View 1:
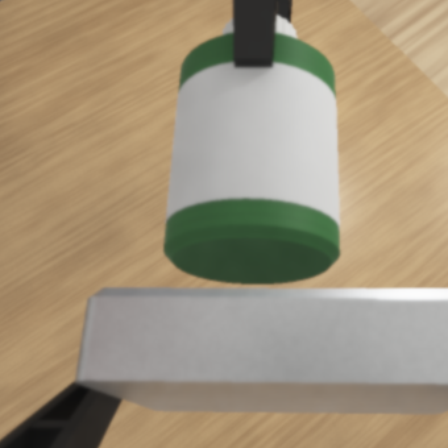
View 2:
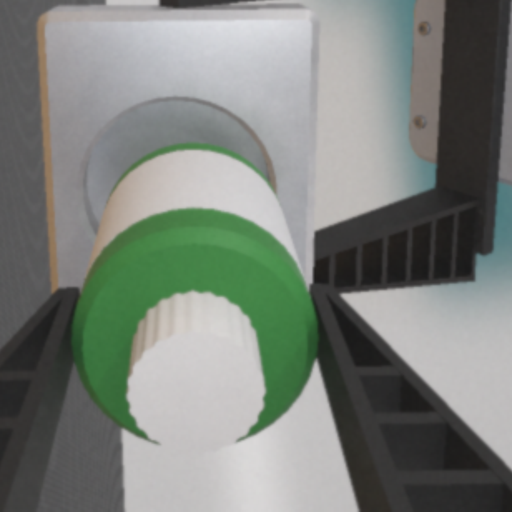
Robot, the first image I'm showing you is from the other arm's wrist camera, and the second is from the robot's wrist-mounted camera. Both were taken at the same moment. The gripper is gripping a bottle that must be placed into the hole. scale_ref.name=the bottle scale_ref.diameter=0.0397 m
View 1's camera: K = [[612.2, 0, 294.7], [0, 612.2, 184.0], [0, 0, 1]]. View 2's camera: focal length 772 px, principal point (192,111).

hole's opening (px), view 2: (176,194)
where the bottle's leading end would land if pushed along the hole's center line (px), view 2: (192,206)
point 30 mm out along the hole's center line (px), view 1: (268,200)
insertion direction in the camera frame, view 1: [-0.01, 0.91, -0.42]
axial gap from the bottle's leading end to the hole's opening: 12.8 mm
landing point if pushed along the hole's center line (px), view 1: (249,321)
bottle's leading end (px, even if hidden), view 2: (192,226)
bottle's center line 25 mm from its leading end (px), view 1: (255,164)
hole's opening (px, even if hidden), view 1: (264,324)
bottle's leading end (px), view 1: (252,263)
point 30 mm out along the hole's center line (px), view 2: (174,244)

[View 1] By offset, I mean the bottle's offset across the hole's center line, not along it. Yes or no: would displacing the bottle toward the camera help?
No

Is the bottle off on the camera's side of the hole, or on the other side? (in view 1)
the camera's side
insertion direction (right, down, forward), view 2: [0.00, -0.23, 0.97]

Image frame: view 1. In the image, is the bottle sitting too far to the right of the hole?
No

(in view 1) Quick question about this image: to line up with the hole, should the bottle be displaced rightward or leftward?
It should be displaced rightward.
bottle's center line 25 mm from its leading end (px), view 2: (193,276)

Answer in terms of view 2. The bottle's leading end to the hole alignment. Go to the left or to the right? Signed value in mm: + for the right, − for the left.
-3.8

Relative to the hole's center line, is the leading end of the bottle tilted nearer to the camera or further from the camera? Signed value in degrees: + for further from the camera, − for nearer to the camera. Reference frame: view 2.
0

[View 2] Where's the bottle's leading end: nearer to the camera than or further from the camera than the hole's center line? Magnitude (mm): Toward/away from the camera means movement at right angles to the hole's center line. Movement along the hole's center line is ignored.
2.8 mm further

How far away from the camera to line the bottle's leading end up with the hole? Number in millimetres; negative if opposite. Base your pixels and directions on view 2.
-2.8
